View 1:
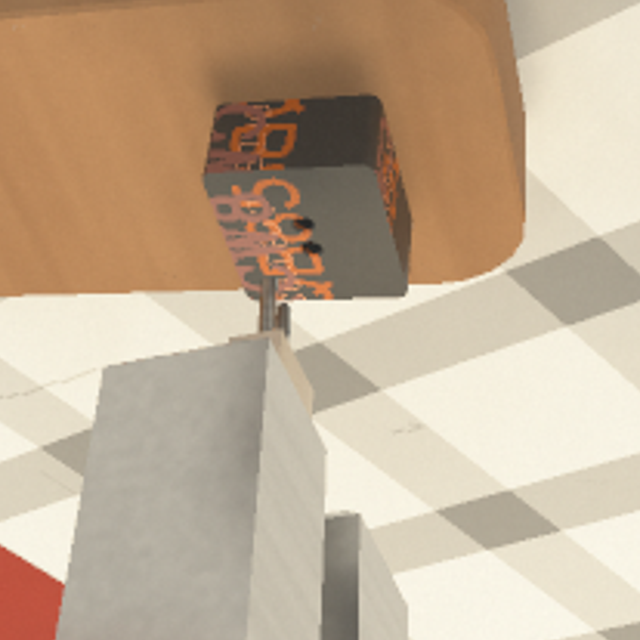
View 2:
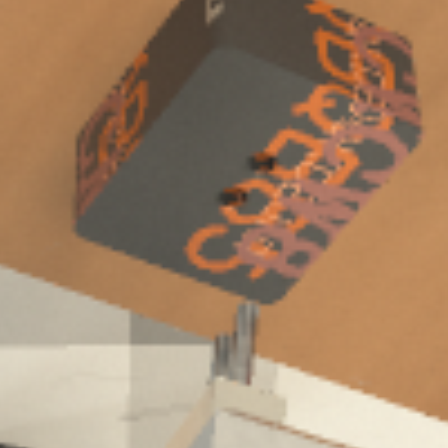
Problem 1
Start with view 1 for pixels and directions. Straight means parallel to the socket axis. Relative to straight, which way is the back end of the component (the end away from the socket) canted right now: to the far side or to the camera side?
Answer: Camera side
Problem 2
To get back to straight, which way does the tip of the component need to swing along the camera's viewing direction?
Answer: Toward the camera
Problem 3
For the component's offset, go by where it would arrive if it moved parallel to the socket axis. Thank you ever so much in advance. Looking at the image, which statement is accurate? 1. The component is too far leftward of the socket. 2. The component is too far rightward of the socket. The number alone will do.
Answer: 1
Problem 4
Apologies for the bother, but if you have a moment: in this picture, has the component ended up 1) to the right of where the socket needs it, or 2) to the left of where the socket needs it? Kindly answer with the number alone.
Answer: 2
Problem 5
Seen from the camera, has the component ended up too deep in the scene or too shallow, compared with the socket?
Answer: Too shallow
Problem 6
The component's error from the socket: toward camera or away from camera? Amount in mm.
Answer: Toward camera, 3.1 mm.
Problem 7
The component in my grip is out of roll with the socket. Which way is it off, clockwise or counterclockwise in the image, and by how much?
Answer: Counterclockwise, by 7.1°.
